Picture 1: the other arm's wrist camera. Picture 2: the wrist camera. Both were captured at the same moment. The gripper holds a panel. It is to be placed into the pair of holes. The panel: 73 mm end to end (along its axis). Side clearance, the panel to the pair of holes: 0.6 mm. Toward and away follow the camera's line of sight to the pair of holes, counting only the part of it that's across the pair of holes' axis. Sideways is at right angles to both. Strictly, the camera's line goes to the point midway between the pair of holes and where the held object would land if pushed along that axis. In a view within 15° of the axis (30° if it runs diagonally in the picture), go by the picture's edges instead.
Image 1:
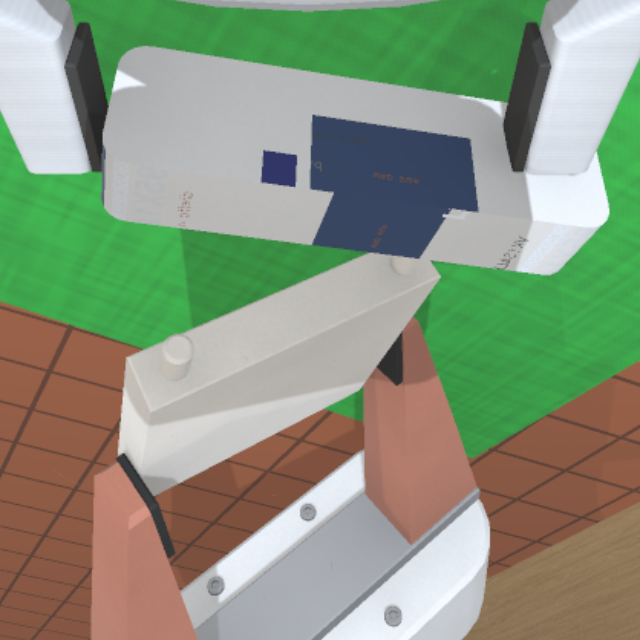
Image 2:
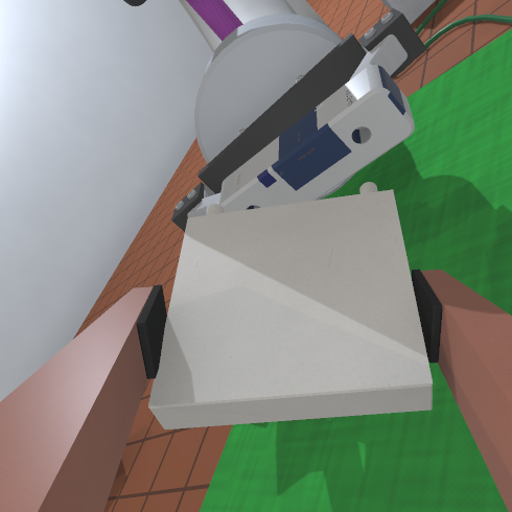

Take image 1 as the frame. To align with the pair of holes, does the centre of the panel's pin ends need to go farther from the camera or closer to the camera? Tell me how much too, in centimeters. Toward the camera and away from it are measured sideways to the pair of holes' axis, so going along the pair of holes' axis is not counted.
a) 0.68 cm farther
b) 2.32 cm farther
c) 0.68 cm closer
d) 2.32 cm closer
a
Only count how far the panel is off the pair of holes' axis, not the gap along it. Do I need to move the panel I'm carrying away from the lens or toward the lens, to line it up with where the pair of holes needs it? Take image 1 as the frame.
I need to move it away from the lens.
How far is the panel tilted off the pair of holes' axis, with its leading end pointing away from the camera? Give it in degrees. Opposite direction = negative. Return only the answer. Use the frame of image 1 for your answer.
0
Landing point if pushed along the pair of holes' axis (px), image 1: x=330, y=235
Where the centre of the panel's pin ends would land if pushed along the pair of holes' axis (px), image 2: x=290, y=161
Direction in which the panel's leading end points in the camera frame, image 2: [0.02, -0.73, 0.68]
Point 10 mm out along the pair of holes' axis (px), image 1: x=316, y=226
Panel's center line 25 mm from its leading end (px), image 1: x=279, y=348
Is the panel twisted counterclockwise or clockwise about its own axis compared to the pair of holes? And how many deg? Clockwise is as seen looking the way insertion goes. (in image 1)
31° clockwise
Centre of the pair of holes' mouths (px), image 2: x=304, y=176
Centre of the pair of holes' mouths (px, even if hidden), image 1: x=329, y=195
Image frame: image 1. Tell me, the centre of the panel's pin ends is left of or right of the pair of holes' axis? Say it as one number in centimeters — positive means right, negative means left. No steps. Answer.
0.28
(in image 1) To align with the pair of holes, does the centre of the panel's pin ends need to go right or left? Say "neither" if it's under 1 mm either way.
Left
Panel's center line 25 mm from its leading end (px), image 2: x=290, y=255
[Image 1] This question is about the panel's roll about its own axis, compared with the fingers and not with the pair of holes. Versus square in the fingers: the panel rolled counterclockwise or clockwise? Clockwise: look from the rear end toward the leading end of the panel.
Counterclockwise
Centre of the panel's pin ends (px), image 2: x=290, y=198
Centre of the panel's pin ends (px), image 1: x=305, y=292
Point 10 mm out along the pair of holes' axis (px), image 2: x=304, y=194
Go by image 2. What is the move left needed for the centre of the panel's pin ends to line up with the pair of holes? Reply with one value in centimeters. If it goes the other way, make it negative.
-0.45
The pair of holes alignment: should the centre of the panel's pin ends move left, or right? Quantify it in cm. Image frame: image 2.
0.45 cm right
